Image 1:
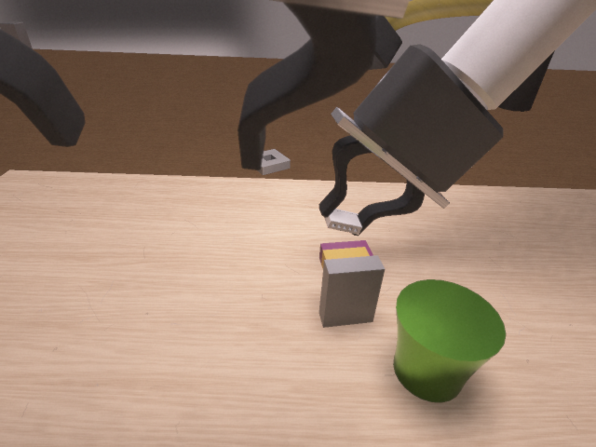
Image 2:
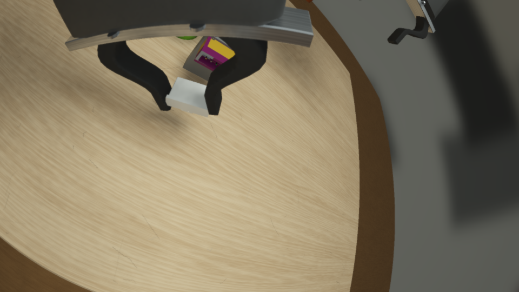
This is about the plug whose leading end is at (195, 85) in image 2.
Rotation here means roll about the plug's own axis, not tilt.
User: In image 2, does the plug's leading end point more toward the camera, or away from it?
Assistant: away
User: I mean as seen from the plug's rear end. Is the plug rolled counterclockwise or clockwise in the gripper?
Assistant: clockwise
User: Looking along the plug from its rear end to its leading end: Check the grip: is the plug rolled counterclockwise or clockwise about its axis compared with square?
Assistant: clockwise
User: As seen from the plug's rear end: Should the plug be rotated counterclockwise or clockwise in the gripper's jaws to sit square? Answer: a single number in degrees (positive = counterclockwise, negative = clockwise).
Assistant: 20
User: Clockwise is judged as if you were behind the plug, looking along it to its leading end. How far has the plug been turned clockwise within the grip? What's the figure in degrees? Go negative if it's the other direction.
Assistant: 20
